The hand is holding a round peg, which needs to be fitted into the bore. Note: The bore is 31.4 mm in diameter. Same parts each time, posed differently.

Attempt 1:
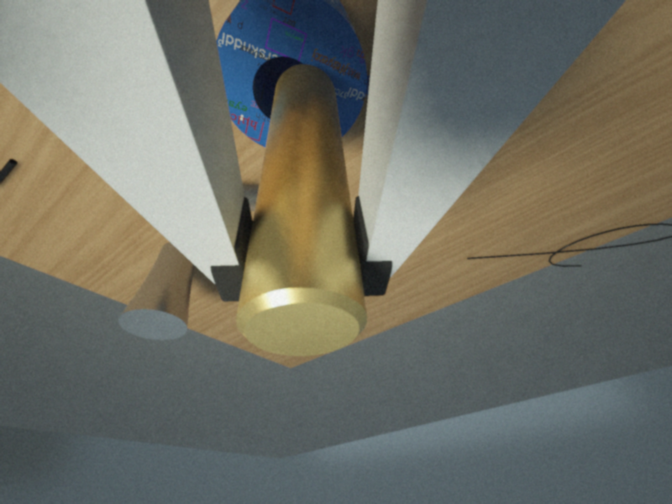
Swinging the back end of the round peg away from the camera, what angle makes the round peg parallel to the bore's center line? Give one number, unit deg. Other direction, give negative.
-1.0
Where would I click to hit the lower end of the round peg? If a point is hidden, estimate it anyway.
[305, 95]
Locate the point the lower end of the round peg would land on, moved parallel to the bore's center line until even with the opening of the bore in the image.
[305, 94]
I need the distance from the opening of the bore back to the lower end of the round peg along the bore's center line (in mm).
2

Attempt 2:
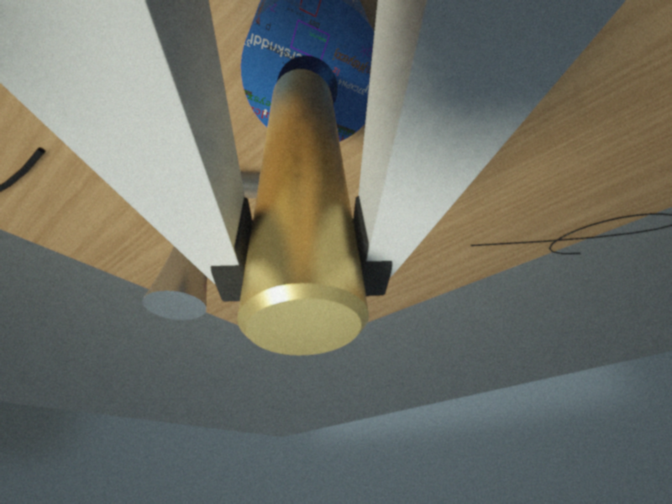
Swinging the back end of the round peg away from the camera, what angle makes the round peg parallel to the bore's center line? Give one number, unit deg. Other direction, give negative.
3.1
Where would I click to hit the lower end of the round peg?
[302, 100]
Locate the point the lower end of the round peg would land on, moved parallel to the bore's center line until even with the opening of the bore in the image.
[302, 89]
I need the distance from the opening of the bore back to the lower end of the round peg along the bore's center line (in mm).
12

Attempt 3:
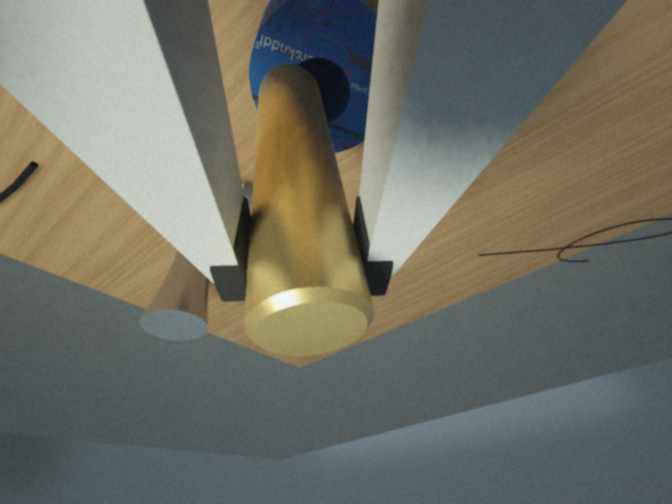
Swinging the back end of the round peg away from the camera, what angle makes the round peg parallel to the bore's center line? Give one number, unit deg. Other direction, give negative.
-1.1
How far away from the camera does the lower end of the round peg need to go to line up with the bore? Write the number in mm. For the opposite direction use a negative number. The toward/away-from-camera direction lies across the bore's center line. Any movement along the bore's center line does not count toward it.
0
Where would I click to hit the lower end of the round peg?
[289, 95]
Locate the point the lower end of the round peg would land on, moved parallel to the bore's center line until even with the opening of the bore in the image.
[289, 93]
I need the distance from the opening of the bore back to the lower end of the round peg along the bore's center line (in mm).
3

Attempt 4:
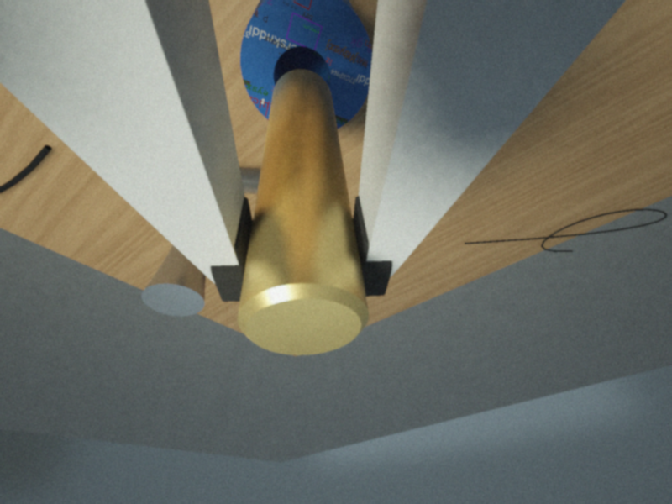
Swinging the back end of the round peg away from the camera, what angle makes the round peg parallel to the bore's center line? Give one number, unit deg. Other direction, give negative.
-0.3
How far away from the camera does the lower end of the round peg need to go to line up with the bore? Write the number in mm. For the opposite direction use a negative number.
0
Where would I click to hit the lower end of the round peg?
[302, 100]
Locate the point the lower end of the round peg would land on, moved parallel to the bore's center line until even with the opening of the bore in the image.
[302, 79]
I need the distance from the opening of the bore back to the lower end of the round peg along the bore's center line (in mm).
29

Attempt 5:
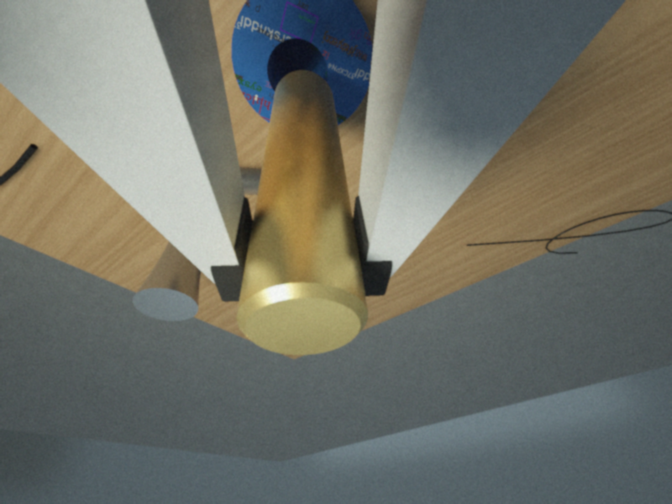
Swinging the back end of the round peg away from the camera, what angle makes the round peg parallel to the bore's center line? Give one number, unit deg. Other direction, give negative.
0.0
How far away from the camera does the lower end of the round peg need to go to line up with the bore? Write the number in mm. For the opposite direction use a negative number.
-6
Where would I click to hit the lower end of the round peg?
[304, 101]
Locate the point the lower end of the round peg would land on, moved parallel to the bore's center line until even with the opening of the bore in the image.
[303, 85]
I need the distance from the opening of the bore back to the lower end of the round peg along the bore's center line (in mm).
21

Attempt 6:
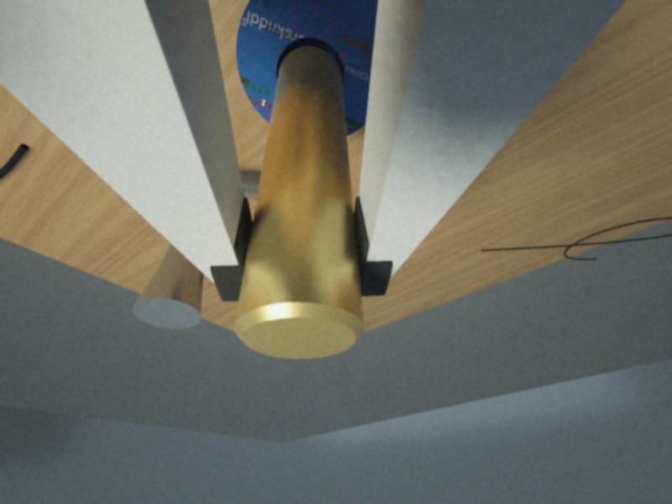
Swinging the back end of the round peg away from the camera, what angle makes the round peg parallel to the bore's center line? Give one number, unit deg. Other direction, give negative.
-3.4
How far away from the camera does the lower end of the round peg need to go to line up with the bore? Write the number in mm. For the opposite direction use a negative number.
-1
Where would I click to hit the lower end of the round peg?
[310, 79]
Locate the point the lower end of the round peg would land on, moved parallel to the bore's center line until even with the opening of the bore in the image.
[310, 79]
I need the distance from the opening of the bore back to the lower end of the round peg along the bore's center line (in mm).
1

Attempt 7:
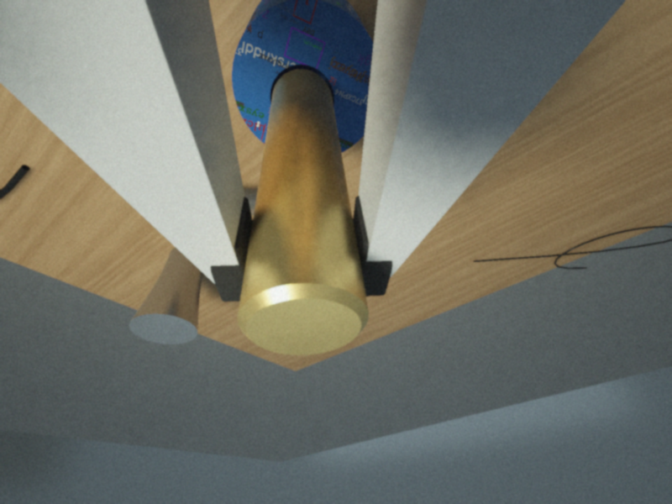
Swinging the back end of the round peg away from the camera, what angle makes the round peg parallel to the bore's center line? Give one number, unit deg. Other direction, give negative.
0.0
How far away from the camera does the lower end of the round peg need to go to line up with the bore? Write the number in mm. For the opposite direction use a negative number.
0
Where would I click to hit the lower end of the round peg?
[302, 100]
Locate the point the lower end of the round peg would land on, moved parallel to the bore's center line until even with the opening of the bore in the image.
[302, 100]
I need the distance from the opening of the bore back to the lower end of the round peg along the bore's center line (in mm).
0

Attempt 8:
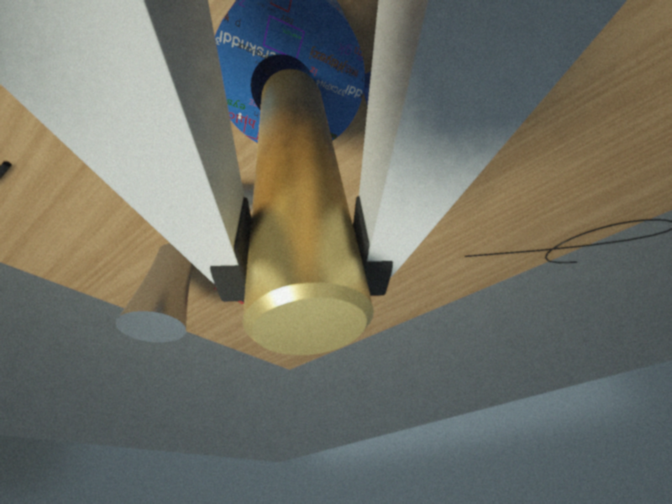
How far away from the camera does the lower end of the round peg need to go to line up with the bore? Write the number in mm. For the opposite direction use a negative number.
-3
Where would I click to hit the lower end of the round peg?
[292, 100]
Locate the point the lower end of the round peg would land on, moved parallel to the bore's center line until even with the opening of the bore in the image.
[292, 98]
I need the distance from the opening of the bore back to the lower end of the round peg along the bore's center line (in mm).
3
